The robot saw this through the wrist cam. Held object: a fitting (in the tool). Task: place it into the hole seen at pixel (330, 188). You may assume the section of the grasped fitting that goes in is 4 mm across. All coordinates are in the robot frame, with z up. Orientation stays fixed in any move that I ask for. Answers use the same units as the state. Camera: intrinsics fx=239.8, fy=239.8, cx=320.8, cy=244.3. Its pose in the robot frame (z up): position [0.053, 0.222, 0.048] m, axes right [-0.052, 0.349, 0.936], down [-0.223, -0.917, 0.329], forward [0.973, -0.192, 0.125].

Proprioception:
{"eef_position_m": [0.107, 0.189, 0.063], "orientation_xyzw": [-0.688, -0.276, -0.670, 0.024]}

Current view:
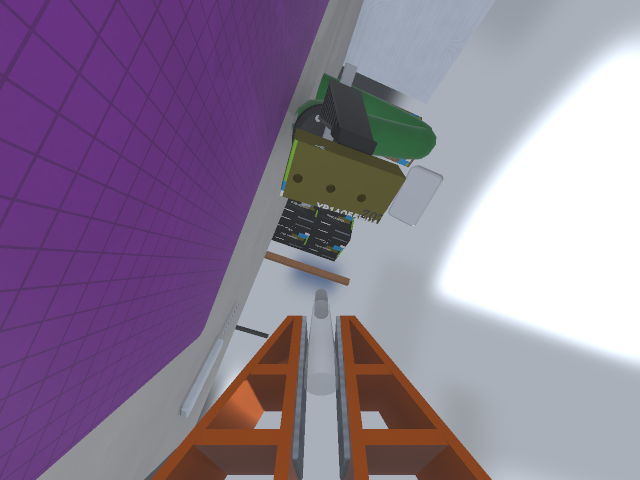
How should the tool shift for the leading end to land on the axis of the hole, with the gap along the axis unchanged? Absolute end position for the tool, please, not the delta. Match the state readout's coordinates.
[0.105, 0.195, 0.067]
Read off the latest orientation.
[-0.688, -0.276, -0.670, 0.024]
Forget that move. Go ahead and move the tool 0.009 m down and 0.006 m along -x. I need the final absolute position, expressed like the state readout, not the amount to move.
[0.101, 0.189, 0.054]
